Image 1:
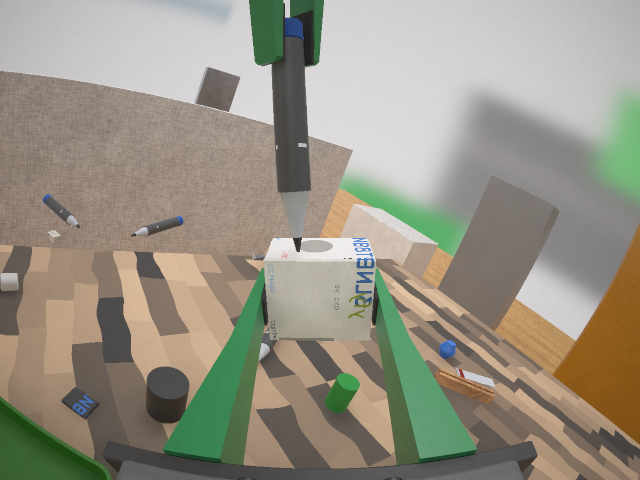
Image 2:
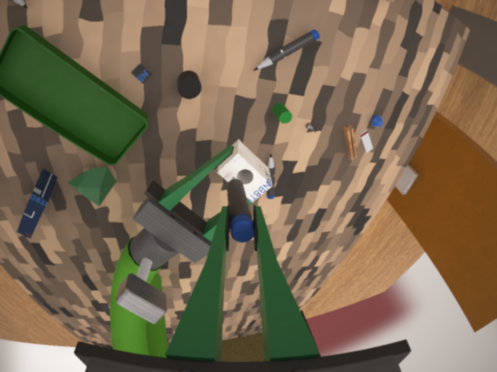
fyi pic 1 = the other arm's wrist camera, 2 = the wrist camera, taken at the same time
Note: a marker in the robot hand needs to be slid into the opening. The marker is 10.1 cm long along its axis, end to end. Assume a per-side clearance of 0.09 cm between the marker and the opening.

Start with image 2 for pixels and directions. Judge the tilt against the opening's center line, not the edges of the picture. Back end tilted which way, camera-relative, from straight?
Toward the camera.
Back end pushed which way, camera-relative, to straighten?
Away from the camera.
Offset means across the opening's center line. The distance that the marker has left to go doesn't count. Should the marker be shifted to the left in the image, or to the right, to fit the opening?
It should be shifted to the right.
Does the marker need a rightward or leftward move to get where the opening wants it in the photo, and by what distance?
Rightward, 11 mm
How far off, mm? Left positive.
11 mm
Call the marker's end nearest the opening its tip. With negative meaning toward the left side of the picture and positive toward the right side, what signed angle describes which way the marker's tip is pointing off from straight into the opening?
-4°
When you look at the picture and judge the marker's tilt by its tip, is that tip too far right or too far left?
The tip is too far left.
